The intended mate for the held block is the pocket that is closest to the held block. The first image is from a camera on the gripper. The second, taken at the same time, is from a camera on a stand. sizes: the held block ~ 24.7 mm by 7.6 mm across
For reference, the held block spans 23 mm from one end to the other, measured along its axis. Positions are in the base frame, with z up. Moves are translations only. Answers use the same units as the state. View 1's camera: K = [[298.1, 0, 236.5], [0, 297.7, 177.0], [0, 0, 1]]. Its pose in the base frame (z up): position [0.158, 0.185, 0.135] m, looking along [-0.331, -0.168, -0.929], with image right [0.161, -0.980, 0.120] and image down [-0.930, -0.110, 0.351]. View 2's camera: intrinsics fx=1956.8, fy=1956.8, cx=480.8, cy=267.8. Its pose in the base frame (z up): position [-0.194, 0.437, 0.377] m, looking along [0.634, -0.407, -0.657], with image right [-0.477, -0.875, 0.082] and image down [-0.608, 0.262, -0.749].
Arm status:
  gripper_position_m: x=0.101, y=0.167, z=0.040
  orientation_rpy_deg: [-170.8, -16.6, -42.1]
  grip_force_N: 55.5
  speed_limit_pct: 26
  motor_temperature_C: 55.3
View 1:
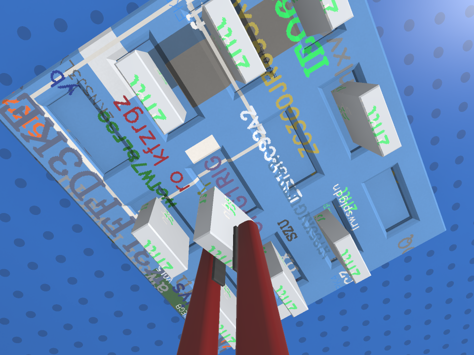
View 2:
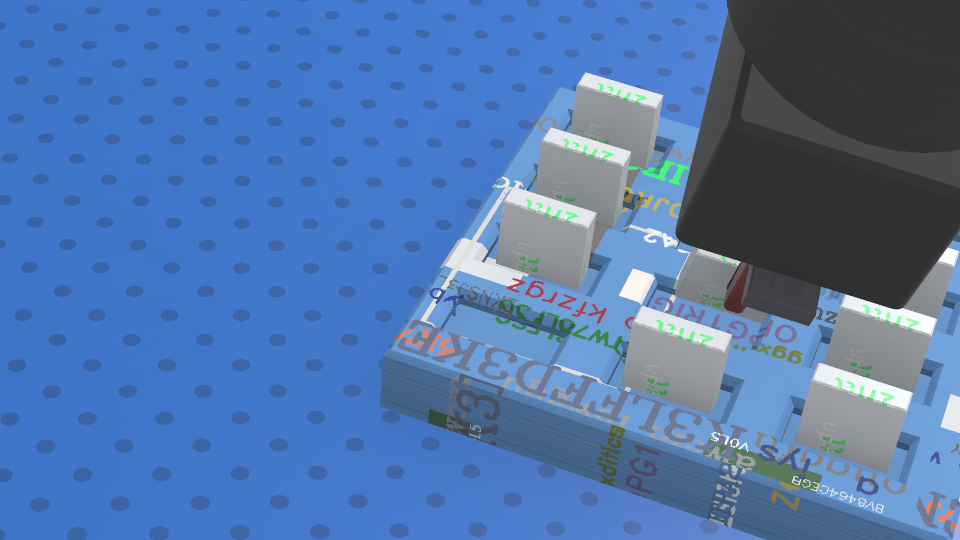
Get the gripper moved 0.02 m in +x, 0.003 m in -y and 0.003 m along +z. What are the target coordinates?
x=0.121, y=0.164, z=0.043
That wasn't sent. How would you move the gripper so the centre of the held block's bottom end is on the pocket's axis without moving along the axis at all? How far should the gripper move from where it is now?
x=0.004, y=0.001, z=0.000
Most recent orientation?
[-170.8, -16.6, -42.1]
